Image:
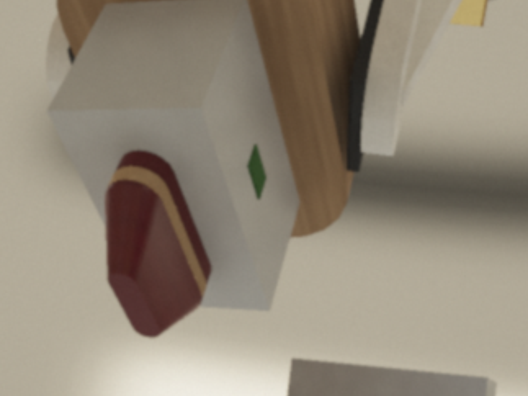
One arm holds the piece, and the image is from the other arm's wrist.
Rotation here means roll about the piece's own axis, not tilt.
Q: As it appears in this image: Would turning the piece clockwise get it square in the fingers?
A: Yes
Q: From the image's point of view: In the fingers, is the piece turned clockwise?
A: No
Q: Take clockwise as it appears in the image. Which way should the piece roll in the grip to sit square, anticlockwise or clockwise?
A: Clockwise
